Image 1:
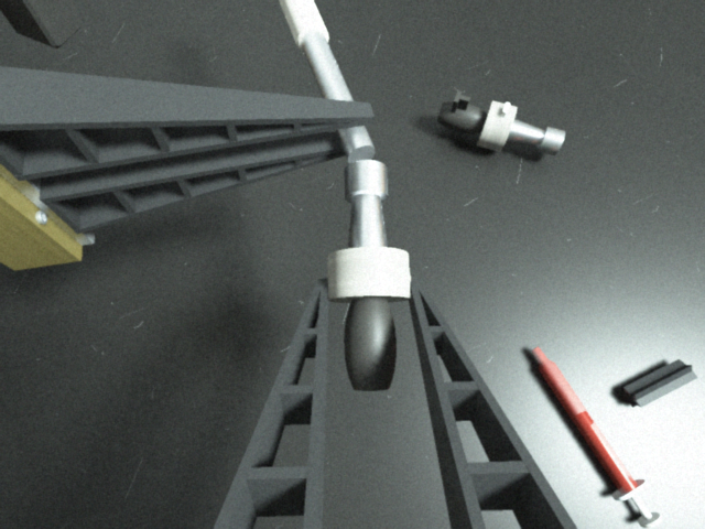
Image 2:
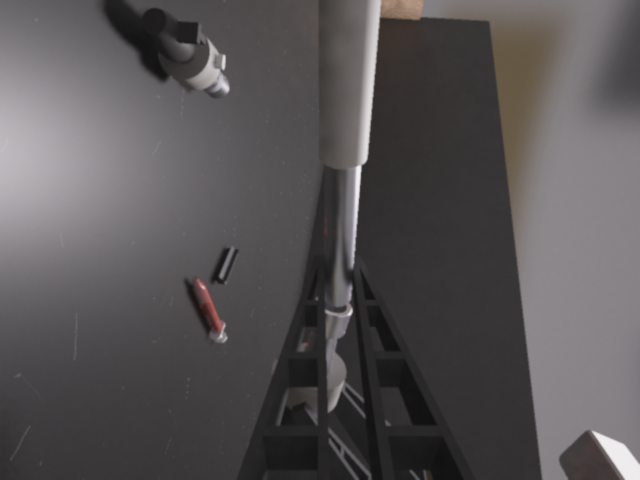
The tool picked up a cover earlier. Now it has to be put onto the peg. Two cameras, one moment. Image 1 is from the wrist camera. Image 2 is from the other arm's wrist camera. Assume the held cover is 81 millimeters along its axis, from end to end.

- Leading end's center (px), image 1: (365, 168)
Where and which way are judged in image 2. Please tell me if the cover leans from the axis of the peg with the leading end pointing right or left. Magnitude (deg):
13 degrees right
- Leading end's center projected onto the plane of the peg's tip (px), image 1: (361, 158)
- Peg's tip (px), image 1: (361, 155)
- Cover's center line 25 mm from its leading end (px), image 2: (319, 349)
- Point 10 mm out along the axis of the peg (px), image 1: (370, 176)
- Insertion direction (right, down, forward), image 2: [0.00, -0.75, -0.66]
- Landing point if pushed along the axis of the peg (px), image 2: (333, 296)
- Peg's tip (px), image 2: (337, 296)
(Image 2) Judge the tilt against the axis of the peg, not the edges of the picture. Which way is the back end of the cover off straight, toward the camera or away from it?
Toward the camera, by 17°.
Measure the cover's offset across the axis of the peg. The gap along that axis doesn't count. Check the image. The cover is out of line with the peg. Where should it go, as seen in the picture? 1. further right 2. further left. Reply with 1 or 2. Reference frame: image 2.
1
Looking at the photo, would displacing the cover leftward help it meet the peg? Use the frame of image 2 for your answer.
No
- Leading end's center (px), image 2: (333, 304)
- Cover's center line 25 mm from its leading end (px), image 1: (367, 232)
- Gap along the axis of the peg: 5.3 mm
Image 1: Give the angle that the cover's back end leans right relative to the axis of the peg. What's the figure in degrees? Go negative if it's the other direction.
-20
